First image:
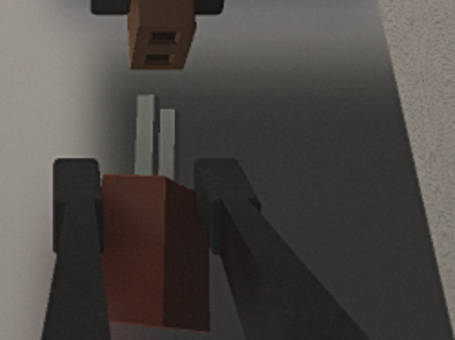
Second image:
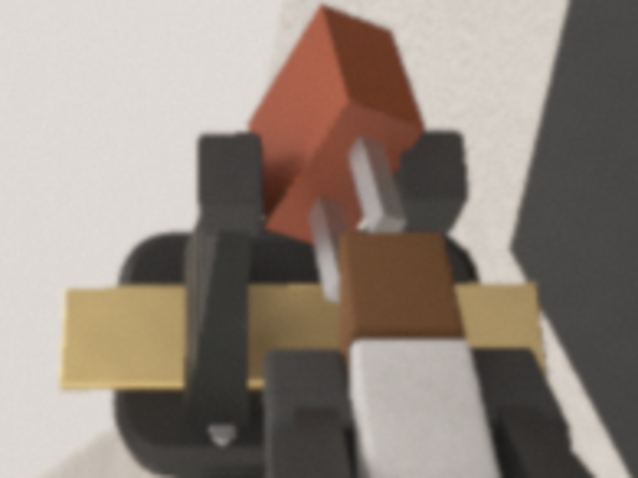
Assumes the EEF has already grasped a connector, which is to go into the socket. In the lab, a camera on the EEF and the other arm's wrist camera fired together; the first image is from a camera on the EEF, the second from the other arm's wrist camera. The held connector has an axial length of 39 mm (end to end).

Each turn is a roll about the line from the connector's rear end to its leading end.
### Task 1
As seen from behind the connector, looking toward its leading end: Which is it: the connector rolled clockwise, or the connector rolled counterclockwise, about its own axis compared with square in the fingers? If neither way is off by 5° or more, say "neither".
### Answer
counterclockwise
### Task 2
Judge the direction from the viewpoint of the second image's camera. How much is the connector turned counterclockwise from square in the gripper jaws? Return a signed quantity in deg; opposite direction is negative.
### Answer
-27.8
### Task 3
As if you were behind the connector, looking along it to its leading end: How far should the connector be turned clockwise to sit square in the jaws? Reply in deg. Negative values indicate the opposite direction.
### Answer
27.8
